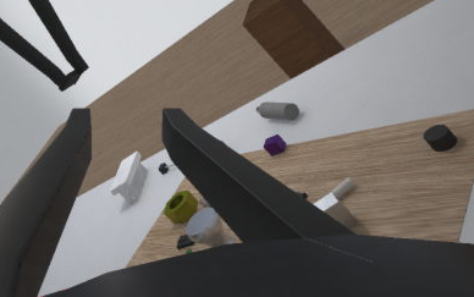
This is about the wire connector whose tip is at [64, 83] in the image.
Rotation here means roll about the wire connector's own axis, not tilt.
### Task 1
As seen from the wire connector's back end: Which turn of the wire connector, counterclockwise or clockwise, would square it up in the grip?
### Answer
Counterclockwise
